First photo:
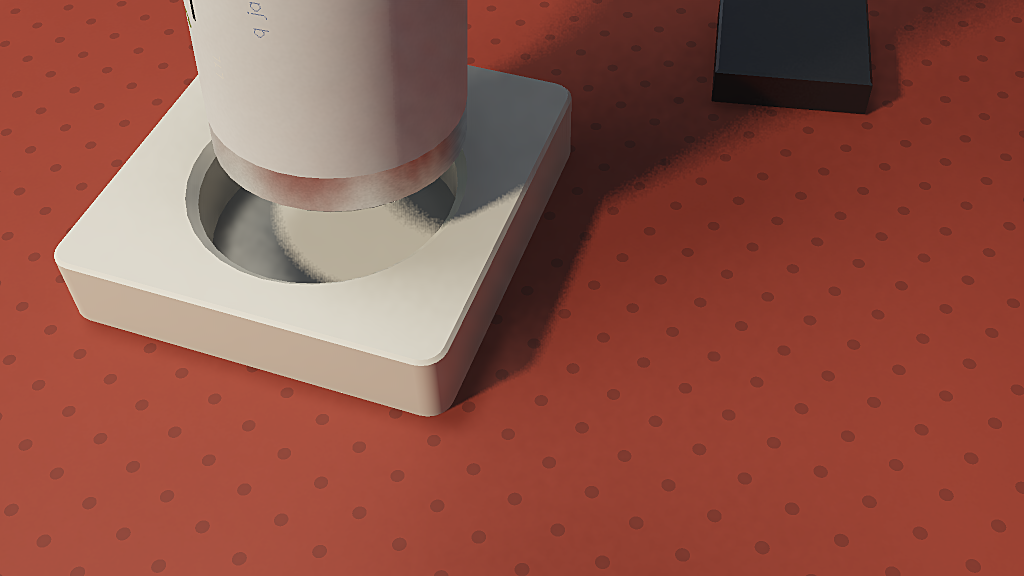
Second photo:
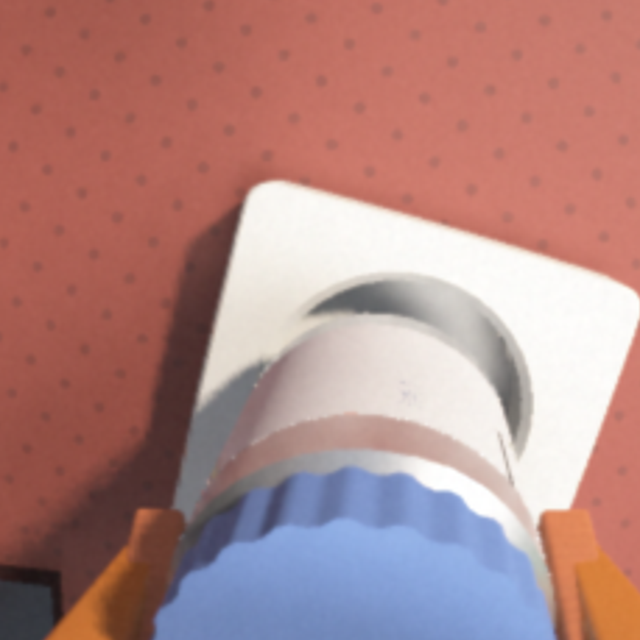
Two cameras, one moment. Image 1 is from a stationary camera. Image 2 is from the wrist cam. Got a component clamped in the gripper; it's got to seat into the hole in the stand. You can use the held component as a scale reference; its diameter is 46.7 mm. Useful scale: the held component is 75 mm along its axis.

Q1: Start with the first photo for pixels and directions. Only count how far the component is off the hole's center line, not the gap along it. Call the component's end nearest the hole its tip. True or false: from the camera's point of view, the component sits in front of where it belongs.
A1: False
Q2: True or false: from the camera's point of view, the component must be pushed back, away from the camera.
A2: False
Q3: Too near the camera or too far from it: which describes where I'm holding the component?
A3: Too far from it.
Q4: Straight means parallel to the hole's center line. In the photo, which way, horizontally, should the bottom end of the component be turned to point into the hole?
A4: Right
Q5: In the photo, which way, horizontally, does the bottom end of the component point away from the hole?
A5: Left
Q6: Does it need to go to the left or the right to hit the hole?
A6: left
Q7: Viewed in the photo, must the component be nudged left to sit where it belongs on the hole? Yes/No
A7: Yes
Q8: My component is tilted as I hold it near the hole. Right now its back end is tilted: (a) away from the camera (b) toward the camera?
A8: a
